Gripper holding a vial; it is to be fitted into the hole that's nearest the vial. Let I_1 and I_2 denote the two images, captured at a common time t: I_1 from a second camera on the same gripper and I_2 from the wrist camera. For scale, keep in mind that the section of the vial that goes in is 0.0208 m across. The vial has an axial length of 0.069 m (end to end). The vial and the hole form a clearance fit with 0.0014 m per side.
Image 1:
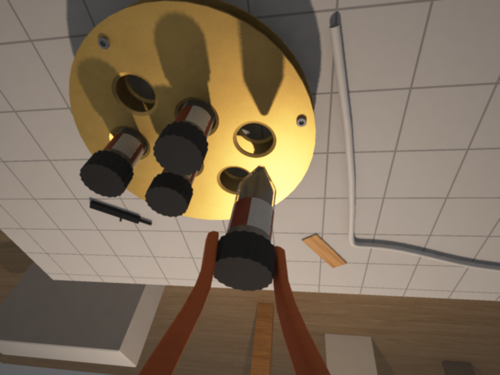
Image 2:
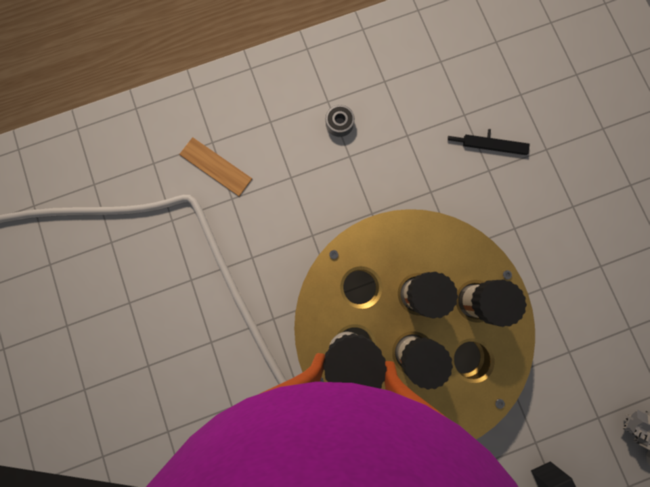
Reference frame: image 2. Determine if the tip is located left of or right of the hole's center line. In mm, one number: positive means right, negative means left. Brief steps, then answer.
Tip at (345, 347), hole at (355, 346)
Gap along the axis ≈ 22.2 mm
Pushed straight in, it lands at (344, 341)
Its miss has a component of 11.0 px left
Scale that way ≈ 1.56 px/mm
Offset = 11.0 / 1.56 = 7.1 mm
=> -7.1
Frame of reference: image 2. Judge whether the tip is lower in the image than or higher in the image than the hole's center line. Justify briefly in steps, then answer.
Tip at (345, 347), hole at (355, 346)
Gap along the axis ≈ 22.2 mm
Pushed straight in, it lands at (344, 341)
Its miss has a component of 4.1 px up in the image
Scale that way ≈ 1.6 px/mm
Offset = 4.1 / 1.6 = 2.6 mm
=> higher
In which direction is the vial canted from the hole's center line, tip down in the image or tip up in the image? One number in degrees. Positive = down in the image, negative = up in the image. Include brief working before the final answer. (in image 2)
Tip at (345, 347)
50 mm back along its center line: (351, 361)
If it were straight, that would be at (349, 363)
The difference has a component of 1.9 px up in the image
At about 2.25 px/mm, that's 1.9 / 2.25 = 0.8 mm
Its back end leans asin(0.8 / 50) = 1° that way, so its tip points down in the image
=> 1
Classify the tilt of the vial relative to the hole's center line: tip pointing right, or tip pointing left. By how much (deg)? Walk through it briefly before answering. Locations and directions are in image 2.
Tip at (345, 347)
50 mm back along its center line: (351, 361)
If it were straight, that would be at (349, 363)
The difference has a component of 2.5 px right
At about 2.18 px/mm, that's 2.5 / 2.18 = 1.1 mm
Its back end leans asin(1.1 / 50) = 1° that way, so its tip points left
=> left, 1°
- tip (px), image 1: (261, 168)
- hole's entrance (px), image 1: (254, 140)
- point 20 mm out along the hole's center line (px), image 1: (250, 159)
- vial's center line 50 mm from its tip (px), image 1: (248, 238)
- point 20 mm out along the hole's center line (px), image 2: (357, 350)
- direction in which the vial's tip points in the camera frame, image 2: [-0.01, 0.15, 0.99]
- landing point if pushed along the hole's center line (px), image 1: (264, 146)
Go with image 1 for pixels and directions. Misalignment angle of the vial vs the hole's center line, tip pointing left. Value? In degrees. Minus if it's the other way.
-1
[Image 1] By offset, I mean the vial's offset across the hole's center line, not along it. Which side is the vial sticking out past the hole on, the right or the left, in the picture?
right
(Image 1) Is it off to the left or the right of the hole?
right
